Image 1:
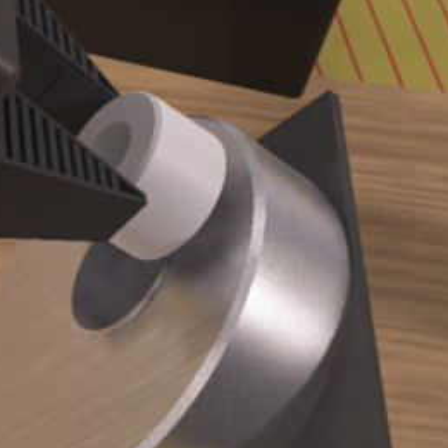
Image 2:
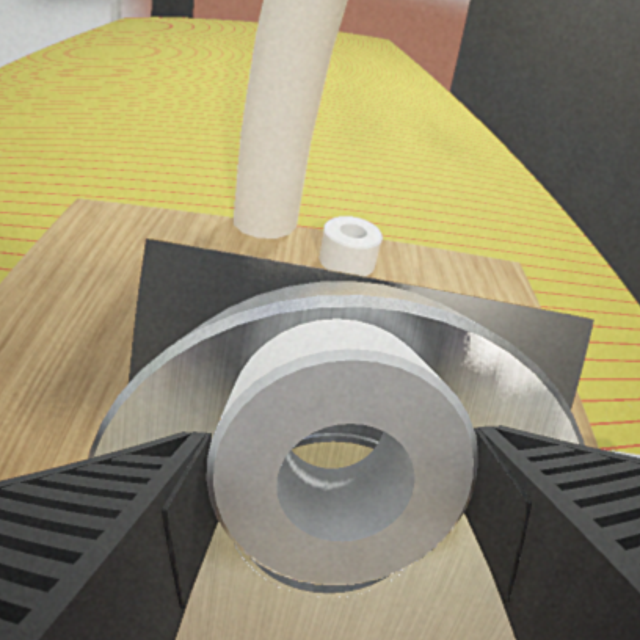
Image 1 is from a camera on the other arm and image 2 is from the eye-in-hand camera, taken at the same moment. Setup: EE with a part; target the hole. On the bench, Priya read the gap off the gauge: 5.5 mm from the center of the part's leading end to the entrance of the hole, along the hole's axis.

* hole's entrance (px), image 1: (119, 265)
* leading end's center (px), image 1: (171, 195)
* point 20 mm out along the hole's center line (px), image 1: (62, 228)
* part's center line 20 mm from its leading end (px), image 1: (113, 157)
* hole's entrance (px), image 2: (330, 525)
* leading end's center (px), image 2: (334, 422)
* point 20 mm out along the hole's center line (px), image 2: (331, 589)
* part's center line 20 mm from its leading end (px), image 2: (344, 477)
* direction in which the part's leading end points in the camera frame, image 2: [0.01, -0.08, 1.00]
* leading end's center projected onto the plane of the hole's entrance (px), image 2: (333, 411)
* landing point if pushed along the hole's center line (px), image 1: (187, 206)
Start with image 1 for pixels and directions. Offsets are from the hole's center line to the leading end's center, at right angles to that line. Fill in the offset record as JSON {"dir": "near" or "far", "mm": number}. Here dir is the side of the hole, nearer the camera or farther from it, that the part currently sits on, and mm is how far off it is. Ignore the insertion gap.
{"dir": "near", "mm": 11.7}
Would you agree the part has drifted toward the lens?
Yes
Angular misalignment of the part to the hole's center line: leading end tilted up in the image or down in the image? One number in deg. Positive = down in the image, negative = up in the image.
-1
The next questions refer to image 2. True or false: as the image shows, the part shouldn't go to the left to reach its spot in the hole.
False
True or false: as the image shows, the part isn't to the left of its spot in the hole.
True
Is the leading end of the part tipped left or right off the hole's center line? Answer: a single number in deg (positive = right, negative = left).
-3
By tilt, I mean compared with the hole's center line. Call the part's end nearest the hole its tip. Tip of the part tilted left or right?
Left
